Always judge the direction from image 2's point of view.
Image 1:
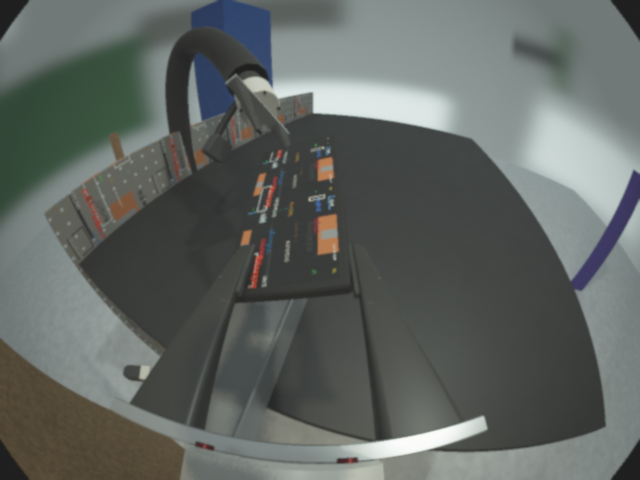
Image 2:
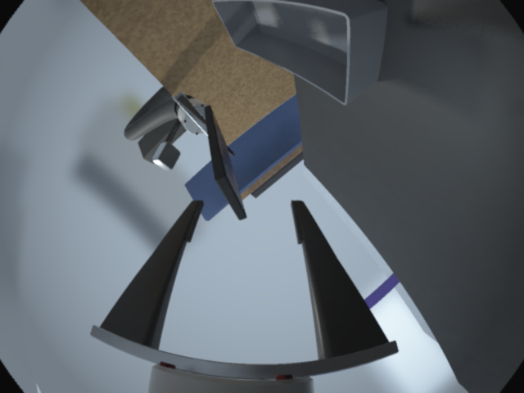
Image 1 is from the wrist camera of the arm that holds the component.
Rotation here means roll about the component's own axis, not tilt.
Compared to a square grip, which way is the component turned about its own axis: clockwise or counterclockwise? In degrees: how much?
Clockwise, 15 degrees

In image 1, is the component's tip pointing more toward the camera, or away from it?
Away
